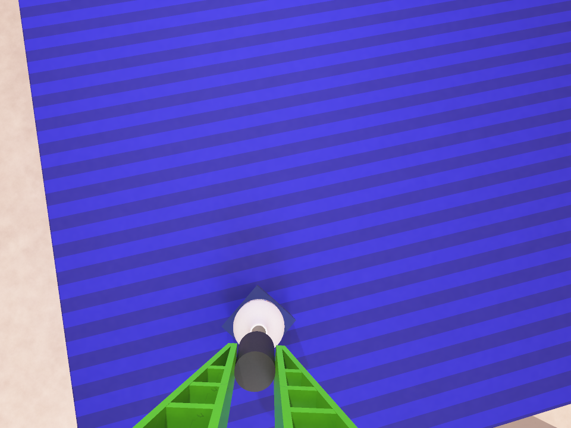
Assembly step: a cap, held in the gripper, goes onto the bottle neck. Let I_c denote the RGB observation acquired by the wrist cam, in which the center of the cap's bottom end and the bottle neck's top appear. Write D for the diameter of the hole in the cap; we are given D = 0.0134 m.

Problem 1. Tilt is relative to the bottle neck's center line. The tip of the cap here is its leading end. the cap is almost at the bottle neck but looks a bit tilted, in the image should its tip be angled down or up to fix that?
its tip should be angled down.
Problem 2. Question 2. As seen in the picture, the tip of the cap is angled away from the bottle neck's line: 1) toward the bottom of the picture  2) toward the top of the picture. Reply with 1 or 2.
2
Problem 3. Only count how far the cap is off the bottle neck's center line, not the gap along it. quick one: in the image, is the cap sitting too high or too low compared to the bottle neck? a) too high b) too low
a
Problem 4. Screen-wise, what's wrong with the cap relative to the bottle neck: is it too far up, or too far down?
It's too far up on the screen.
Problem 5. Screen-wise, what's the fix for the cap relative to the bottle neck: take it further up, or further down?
Take it further down on the screen.
